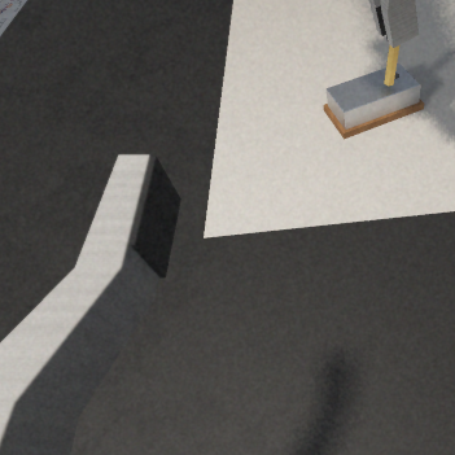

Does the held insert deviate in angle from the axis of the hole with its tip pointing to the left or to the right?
Left
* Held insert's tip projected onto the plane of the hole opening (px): x=388, y=87
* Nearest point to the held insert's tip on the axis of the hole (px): x=394, y=72
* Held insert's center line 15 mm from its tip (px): x=391, y=63

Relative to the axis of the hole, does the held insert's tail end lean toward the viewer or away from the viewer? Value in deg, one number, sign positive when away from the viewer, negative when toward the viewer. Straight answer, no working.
5

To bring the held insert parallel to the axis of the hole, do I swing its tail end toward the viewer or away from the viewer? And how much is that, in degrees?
Toward, 5°

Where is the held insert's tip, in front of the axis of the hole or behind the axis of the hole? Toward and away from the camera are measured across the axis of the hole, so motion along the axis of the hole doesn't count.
In front

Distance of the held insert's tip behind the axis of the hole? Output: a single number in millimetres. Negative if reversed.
-13
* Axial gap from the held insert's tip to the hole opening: 3 mm

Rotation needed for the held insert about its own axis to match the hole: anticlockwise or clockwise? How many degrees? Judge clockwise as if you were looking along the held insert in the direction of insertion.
Hard to tell from this view: somewhere between 10° clockwise and 38° anticlockwise. A closer look or another angle would help.

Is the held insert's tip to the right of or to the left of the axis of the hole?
Left
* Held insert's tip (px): x=388, y=83
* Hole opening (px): x=394, y=75
